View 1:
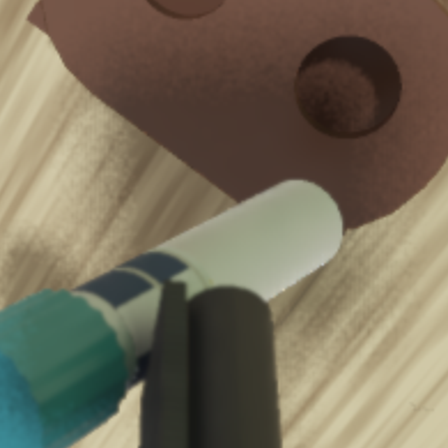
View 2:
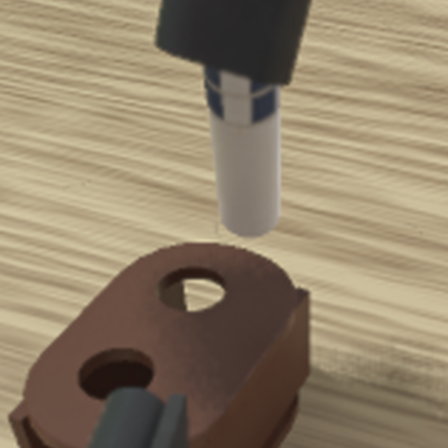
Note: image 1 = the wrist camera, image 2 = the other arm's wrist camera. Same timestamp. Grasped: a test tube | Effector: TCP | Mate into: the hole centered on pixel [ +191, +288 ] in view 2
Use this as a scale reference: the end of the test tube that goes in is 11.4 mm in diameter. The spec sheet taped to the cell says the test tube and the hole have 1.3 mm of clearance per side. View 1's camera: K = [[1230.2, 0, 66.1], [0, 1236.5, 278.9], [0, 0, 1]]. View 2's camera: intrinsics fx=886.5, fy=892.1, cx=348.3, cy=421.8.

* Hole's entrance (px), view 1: (347, 88)
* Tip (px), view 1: (304, 222)
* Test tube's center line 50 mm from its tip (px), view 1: (60, 363)
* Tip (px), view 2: (249, 214)
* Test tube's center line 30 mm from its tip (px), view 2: (243, 103)
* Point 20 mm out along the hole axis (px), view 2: (179, 203)
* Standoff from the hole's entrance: 18 mm
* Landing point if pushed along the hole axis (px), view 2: (255, 291)
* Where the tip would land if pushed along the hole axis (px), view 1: (318, 177)
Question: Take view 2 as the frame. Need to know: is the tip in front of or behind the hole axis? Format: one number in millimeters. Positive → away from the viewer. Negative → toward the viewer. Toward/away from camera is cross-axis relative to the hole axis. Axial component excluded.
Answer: -3
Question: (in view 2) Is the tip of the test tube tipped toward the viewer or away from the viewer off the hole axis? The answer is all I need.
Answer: Away
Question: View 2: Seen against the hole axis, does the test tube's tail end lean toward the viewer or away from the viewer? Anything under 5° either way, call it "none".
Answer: Toward
